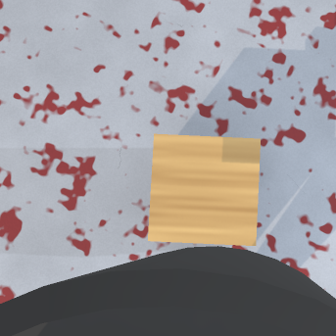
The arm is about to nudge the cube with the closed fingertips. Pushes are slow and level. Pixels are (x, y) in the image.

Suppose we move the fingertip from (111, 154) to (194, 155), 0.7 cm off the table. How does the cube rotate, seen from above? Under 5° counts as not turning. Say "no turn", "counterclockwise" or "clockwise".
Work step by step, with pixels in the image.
In the image, it goes mostly right.
The center of mass is at (208, 192).
The push's line passes above the center of mass.
Pushing right, above the center of mass, turns it clockwise.
Answer: clockwise
